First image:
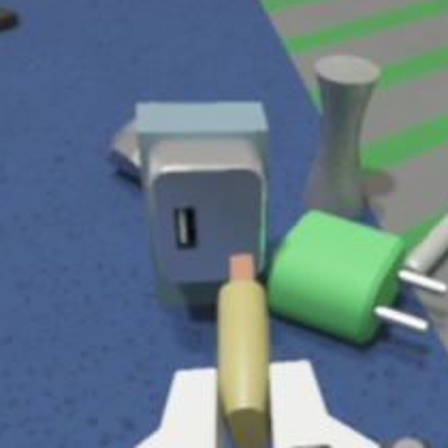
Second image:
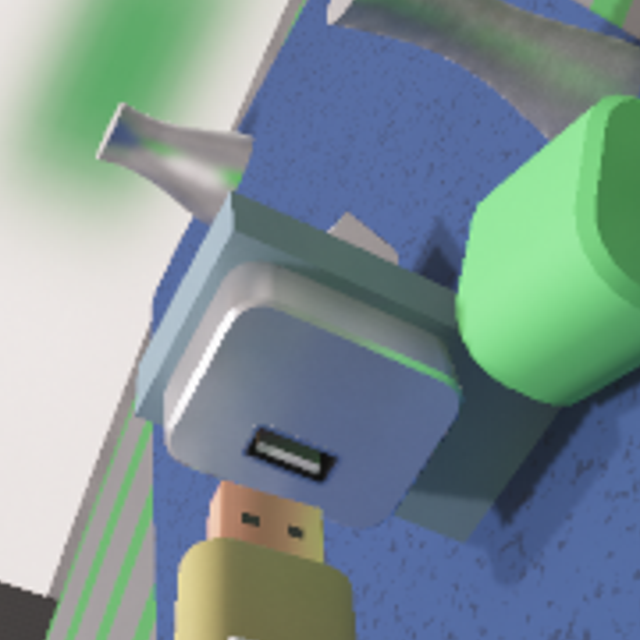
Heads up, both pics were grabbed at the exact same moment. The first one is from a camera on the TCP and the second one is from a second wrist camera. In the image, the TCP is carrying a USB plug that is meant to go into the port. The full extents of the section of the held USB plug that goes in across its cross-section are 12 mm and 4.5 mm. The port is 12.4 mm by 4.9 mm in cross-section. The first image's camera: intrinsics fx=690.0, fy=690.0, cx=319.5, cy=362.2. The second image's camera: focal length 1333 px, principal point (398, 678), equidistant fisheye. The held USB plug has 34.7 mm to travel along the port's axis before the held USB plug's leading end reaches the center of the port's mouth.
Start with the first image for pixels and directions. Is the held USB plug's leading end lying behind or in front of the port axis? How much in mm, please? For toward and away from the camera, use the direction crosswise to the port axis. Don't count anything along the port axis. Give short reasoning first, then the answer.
The first image: tip at (244, 276), port at (186, 228)
The second image: tip at (265, 507), port at (291, 455)
Let g be the gap along the axis, d the offset away from the first image's camera, and s the offset to the right in the first image
s ≈ 12.0 mm
In the first image it looks 10.7 mm out along the axis: 0.58 g + 0.82 d - 0.05 s = 10.7
In the second image it looks -3.6 mm across the axis (right is positive): 0.87 d + 0.49 s = -3.6
Solving: g = 34.9 mm, d = -10.9 mm
=> in front, 10.9 mm
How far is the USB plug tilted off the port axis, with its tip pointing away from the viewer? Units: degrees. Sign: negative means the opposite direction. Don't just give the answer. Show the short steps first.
Tip at (244, 276)
30 mm back along its center line: (246, 379)
If it were straight, that would be at (261, 379)
The difference has a component of 0.8 px toward the viewer
At about 3.62 px/mm, that's 0.8 / 3.62 = 0.2 mm
Its tail end leans asin(0.2 / 30) = 0° that way
=> 0
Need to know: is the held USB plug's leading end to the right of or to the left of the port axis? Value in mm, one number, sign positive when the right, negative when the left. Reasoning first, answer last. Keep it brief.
Tip at (244, 276), port at (186, 228)
Gap along the axis ≈ 34.7 mm
Pushed straight in, it lands at (229, 188)
Its miss has a component of 48.0 px to the right
Scale that way ≈ 3.99 px/mm
Offset = 48.0 / 3.99 = 12.0 mm
=> 12.0
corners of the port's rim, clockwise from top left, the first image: (174, 208), (194, 207), (197, 247), (178, 248)
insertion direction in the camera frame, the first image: [-0.18, -0.72, 0.67]
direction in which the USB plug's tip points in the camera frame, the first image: [-0.09, -0.72, 0.69]
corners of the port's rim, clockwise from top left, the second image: (259, 426), (338, 458), (322, 484), (244, 453)
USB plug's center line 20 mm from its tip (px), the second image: (267, 632)
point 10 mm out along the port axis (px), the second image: (296, 495)
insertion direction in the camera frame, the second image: [-0.13, -0.67, 0.73]
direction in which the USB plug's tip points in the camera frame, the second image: [-0.08, -0.73, 0.68]
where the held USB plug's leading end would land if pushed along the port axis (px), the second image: (254, 361)
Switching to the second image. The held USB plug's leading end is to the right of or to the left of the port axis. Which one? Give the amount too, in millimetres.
left, 3.9 mm
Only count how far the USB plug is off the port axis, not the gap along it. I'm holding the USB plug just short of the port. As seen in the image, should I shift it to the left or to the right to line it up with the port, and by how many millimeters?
To the right, 3.9 mm
